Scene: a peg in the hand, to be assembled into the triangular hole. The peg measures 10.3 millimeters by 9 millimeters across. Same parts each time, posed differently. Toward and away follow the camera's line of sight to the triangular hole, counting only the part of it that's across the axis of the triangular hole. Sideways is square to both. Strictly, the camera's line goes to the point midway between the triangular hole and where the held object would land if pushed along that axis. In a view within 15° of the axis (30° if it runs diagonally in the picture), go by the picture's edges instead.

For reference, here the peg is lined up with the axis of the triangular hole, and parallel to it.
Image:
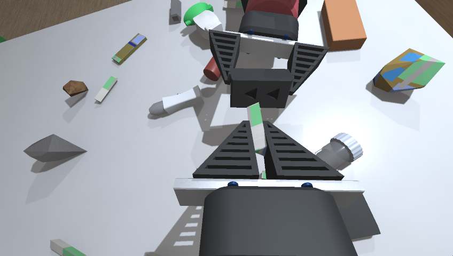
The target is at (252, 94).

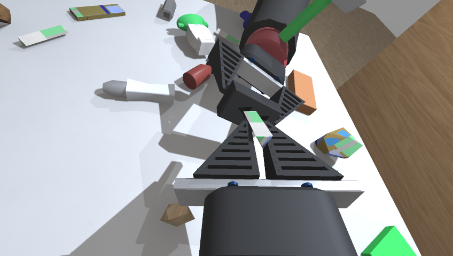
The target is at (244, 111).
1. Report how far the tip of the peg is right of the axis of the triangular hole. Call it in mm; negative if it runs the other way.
3
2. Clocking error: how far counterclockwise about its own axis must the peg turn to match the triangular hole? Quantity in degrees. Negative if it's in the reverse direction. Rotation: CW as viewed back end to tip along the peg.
2
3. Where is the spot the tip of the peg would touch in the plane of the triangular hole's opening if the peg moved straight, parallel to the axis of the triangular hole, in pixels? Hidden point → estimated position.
(247, 108)
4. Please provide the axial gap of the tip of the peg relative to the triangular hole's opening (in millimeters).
10

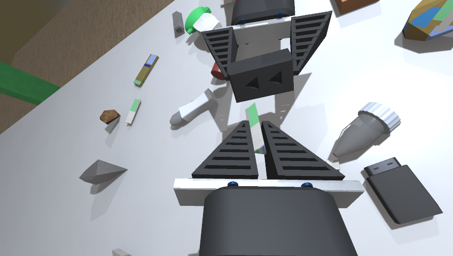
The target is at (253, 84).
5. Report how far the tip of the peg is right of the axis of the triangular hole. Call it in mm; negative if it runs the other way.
-4
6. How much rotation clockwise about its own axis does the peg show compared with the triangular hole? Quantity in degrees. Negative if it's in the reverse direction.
-1
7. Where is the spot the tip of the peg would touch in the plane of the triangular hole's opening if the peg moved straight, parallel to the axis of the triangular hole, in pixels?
(250, 94)
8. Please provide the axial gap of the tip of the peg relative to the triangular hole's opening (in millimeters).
18
